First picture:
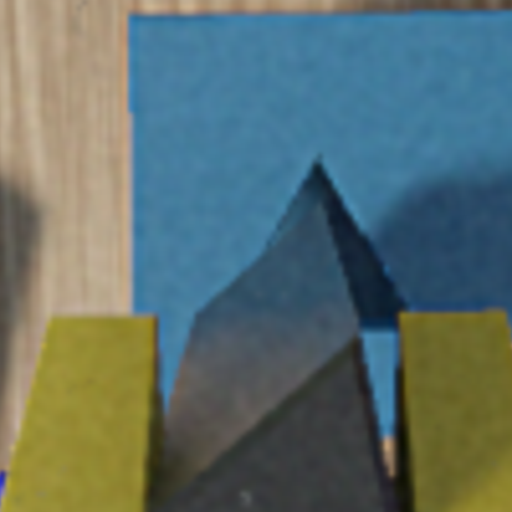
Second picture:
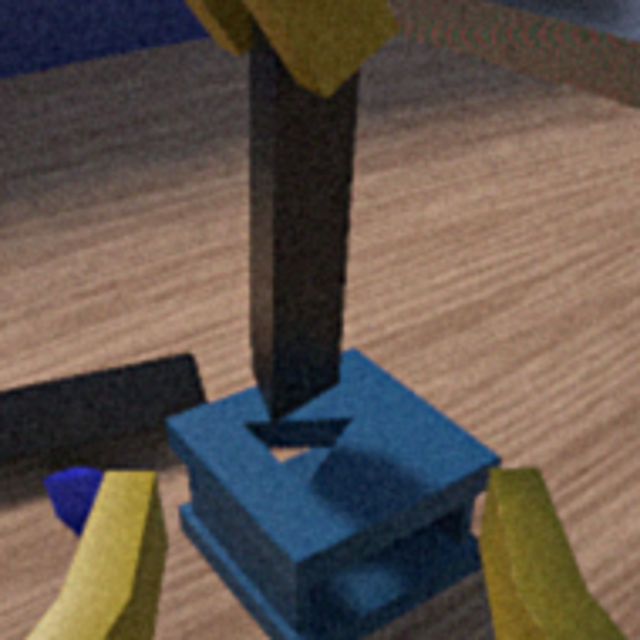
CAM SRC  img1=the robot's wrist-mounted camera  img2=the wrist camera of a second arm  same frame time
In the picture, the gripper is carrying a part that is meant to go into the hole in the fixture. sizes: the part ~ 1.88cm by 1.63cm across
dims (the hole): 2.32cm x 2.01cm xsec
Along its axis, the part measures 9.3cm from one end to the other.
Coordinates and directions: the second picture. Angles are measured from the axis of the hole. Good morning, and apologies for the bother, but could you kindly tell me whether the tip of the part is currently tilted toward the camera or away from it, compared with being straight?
Away
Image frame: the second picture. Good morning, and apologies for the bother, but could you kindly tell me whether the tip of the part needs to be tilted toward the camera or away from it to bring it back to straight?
Toward
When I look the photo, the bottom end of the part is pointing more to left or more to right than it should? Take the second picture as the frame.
left
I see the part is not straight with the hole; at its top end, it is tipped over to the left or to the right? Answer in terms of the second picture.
It is tipped to the right.
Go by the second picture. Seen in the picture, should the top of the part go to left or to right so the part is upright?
left
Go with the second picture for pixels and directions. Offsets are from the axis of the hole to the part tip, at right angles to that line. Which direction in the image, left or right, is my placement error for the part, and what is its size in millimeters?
Left, 2.5 mm
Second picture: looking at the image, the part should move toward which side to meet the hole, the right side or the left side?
the right side
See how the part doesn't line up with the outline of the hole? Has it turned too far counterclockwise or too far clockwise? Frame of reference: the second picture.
clockwise
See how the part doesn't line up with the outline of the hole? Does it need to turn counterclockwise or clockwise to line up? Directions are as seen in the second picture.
counterclockwise
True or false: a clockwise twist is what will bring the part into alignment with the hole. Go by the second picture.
False
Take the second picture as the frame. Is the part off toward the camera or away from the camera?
away from the camera
